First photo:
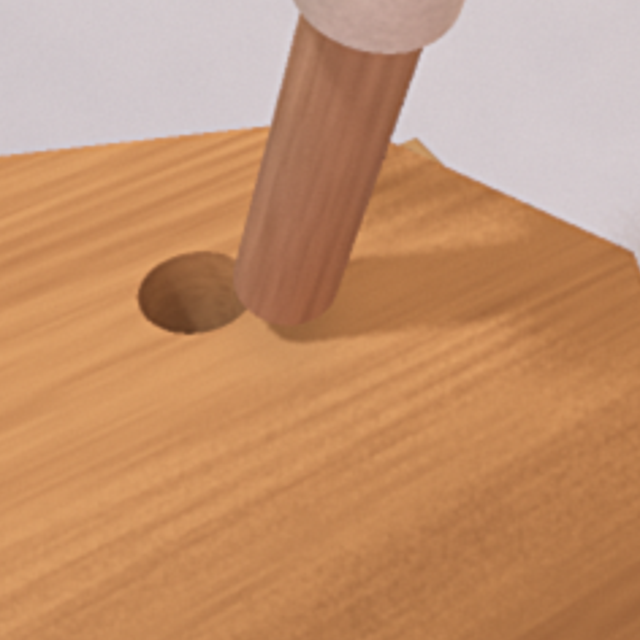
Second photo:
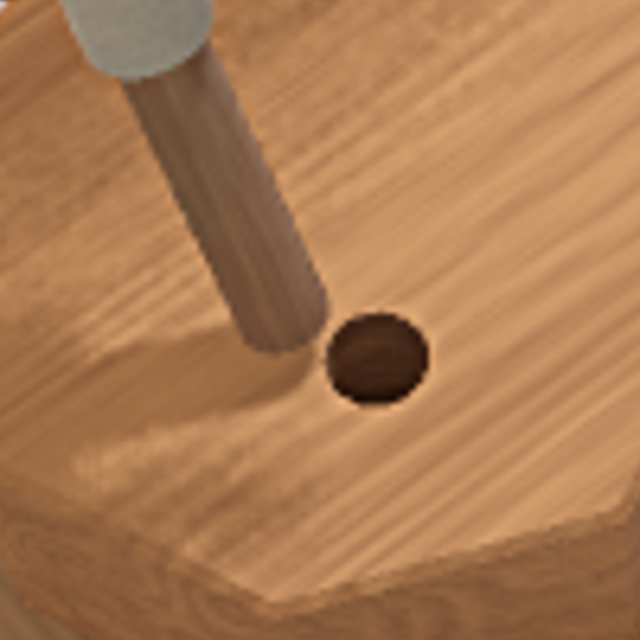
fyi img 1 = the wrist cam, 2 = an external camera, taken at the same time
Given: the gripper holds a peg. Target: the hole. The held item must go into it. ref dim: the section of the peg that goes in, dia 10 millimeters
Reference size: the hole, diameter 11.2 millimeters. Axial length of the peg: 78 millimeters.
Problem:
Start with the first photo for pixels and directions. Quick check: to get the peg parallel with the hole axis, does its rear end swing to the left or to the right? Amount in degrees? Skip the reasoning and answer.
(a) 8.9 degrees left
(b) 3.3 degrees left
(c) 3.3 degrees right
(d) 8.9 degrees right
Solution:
a
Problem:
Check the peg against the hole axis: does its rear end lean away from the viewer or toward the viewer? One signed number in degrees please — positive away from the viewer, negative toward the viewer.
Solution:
-16.4
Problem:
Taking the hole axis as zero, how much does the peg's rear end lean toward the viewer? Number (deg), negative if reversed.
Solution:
16.4
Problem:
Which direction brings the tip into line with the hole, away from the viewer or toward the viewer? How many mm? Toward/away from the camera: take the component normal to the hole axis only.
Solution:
4.2 mm away
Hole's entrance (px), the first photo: (196, 291)
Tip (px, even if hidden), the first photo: (284, 284)
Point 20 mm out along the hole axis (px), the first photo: (184, 135)
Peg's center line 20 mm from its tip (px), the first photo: (318, 171)
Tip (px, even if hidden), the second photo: (288, 324)
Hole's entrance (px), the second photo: (377, 359)
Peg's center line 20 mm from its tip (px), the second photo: (231, 202)
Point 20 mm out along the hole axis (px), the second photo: (362, 274)
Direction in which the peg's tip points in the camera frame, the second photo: [0.25, 0.65, 0.72]
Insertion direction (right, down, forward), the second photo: [0.04, 0.46, 0.89]
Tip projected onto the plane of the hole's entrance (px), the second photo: (292, 341)
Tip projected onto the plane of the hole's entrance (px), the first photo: (285, 314)
